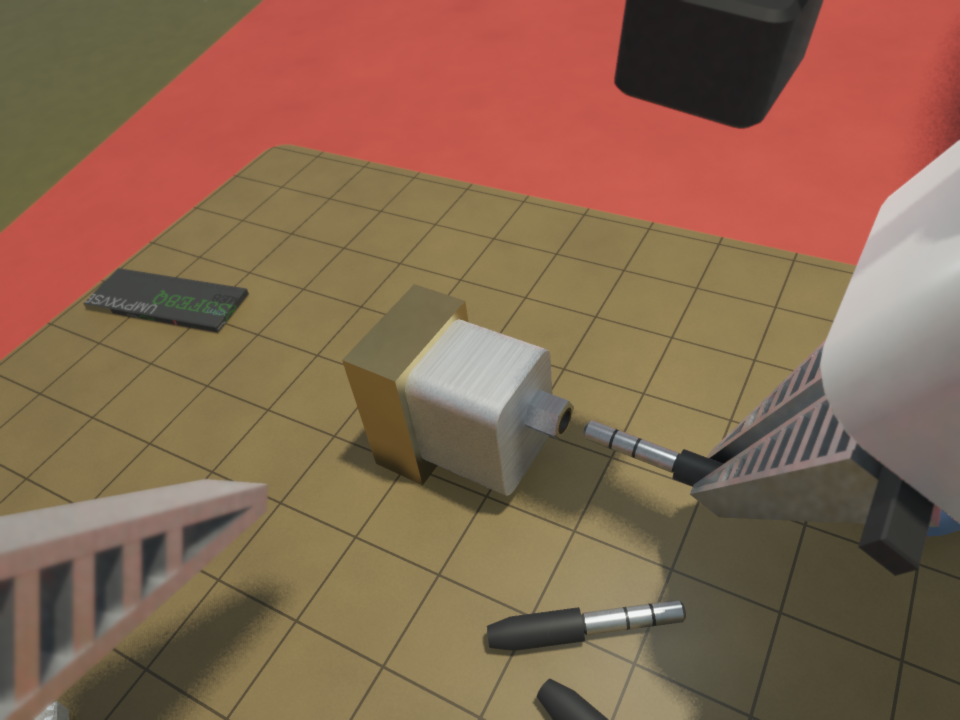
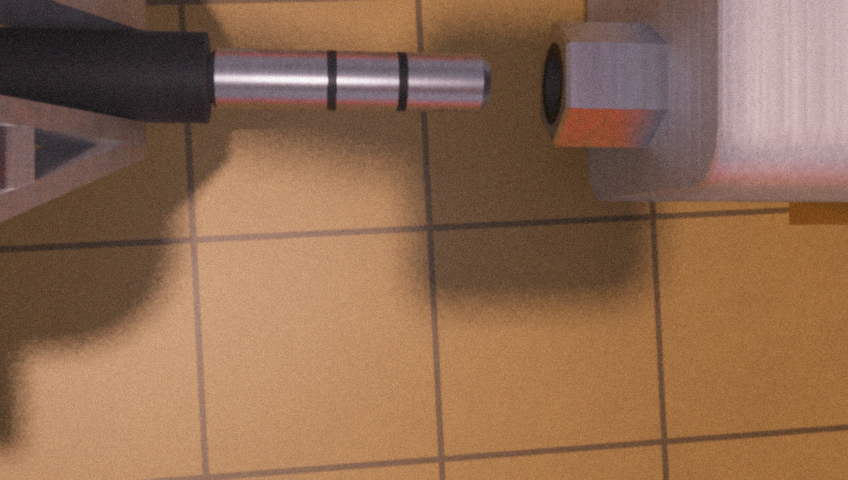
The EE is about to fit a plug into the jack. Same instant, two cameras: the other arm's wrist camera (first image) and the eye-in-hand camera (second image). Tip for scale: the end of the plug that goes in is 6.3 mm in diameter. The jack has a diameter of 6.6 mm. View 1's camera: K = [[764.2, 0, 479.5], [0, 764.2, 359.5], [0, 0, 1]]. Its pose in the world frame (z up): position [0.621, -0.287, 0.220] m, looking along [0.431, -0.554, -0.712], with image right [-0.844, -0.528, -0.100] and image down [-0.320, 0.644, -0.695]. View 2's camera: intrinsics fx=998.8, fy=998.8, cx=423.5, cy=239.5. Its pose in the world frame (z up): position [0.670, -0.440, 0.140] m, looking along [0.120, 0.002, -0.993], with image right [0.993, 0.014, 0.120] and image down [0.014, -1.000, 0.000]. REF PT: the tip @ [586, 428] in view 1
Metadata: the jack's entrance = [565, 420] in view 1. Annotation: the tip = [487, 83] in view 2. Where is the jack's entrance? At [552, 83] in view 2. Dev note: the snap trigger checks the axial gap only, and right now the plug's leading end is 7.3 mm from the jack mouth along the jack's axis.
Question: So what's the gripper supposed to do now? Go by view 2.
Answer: It's lined up and straight, so guide it straight in.
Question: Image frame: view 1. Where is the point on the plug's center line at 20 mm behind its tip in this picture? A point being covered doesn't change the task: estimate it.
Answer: [646, 451]
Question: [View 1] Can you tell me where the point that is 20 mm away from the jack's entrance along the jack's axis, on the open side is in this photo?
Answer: [623, 443]
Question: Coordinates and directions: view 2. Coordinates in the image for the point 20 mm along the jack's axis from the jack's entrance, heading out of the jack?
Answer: [371, 80]
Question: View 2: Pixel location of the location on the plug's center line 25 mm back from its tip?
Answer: [255, 79]
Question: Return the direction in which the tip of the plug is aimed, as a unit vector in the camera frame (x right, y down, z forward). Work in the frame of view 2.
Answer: [0.99, 0.00, 0.12]
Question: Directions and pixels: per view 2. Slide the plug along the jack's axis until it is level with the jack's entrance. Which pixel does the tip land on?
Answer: [552, 84]
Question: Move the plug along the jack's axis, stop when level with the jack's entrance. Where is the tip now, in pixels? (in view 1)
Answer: [565, 420]
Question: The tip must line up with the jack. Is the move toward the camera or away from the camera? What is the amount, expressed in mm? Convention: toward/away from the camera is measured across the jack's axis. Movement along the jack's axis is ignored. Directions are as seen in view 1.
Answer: 0 mm
